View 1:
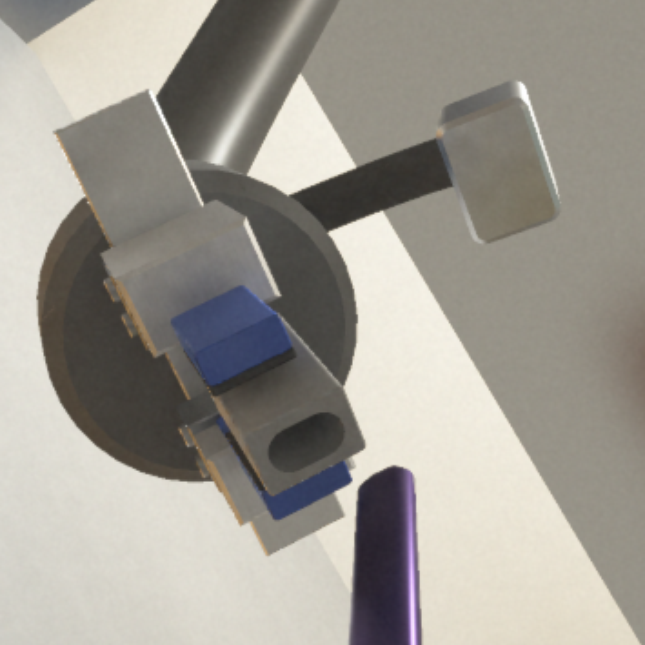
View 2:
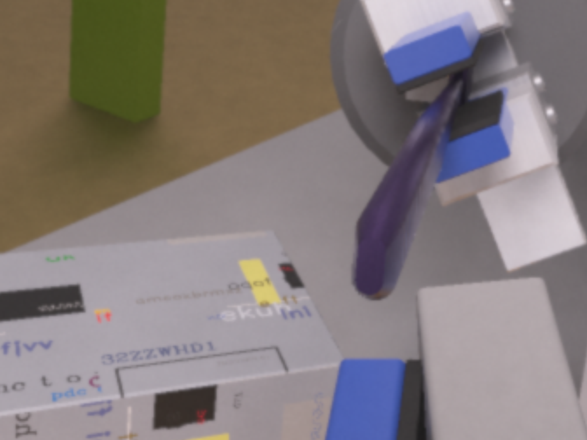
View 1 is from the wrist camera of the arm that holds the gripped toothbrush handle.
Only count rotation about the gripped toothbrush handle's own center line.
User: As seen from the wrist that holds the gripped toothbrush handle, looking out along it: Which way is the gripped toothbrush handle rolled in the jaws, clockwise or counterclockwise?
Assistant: counterclockwise
